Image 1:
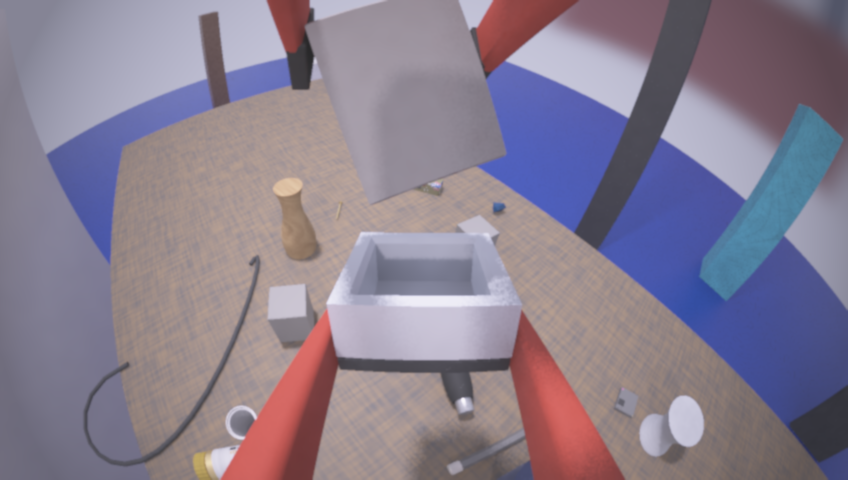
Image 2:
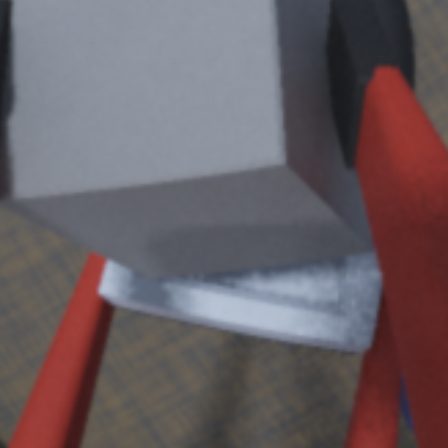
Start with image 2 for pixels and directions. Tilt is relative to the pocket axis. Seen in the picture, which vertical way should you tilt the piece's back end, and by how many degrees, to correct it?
Down, 3°
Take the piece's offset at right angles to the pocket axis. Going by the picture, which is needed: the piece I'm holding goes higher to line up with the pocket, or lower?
higher
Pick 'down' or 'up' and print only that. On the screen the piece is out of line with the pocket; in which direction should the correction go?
up
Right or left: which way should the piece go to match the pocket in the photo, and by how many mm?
Right, 0.8 mm
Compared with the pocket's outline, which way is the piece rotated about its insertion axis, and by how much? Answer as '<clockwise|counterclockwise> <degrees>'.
counterclockwise 14
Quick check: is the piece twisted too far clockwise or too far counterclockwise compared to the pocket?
counterclockwise
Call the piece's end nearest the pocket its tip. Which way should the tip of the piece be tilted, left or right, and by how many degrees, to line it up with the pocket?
Left, 18 degrees
